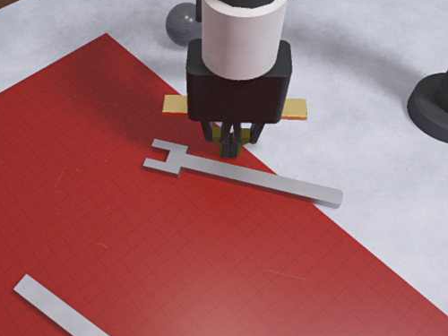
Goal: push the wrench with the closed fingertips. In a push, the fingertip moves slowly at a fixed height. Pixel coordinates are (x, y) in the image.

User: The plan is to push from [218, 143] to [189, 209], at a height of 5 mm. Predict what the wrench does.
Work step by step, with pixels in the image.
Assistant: In the image, it goes mostly down.
The center of mass is at [231, 174].
The push's line passes left of the center of mass.
Pushing down, left of the center of mass, turns it counterclockwise.
Answer: It slides, and turns counterclockwise by about 35° (seen from above).
